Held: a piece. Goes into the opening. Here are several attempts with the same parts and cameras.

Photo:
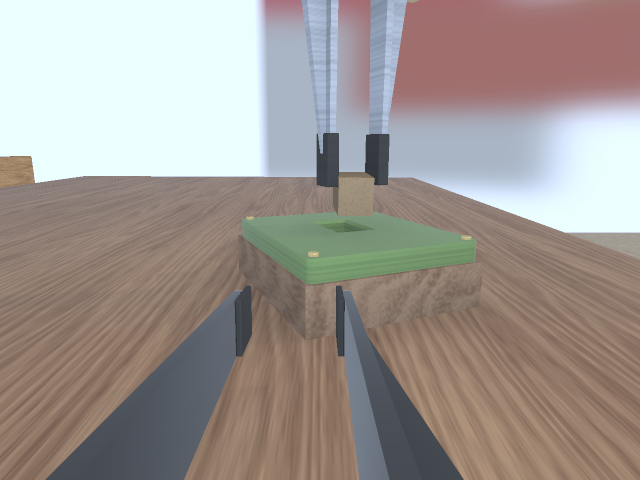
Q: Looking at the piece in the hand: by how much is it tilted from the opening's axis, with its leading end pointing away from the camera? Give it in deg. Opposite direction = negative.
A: 2
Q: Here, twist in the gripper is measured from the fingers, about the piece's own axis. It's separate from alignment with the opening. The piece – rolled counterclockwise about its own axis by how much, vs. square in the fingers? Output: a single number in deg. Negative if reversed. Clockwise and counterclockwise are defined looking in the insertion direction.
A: -21
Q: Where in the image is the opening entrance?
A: (342,225)
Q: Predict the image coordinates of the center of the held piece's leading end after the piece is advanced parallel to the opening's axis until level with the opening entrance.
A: (351,228)

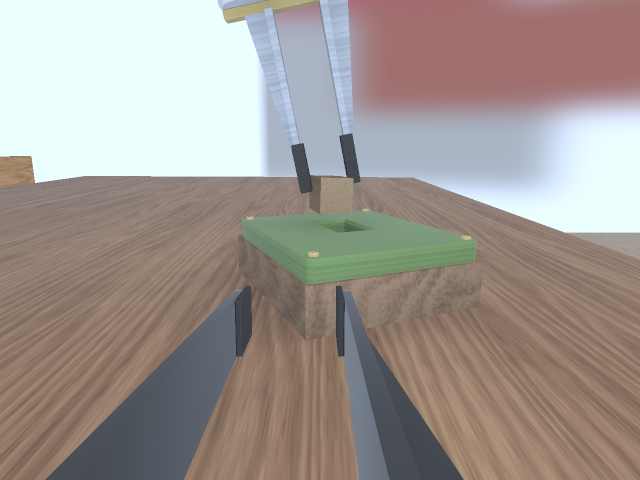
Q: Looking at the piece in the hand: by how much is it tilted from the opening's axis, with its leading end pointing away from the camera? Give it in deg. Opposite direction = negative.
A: -2
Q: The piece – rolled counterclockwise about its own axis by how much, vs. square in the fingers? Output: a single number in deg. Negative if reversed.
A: 13
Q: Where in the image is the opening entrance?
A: (342,225)
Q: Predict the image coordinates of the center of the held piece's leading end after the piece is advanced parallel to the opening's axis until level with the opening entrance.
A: (329,224)

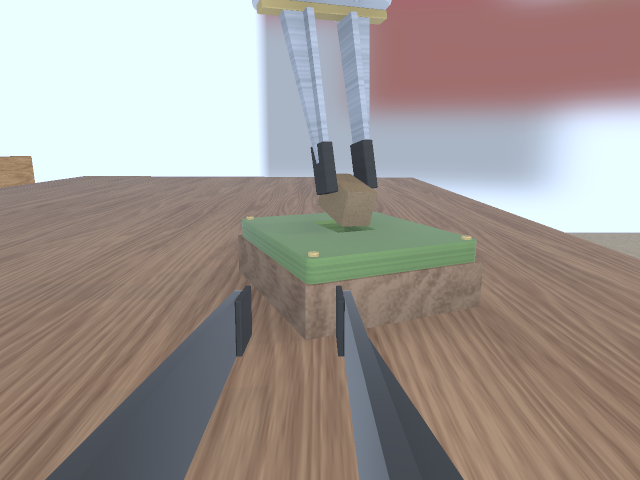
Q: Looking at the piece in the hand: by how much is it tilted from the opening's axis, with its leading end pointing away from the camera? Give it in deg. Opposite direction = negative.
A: 12
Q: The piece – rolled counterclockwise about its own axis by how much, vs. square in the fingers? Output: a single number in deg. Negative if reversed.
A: -1
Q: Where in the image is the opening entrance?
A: (342,225)
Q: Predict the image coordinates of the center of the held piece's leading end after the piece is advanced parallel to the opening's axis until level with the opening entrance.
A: (342,225)

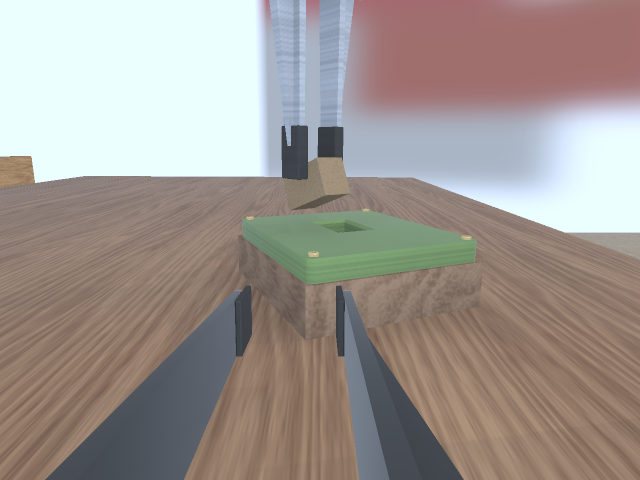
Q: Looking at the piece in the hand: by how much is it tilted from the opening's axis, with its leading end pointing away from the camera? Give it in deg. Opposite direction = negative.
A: -16
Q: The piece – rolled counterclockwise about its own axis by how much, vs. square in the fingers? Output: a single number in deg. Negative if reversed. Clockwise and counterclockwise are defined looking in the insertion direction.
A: 2
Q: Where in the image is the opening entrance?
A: (342,225)
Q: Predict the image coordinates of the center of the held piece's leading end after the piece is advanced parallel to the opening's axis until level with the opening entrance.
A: (319,229)
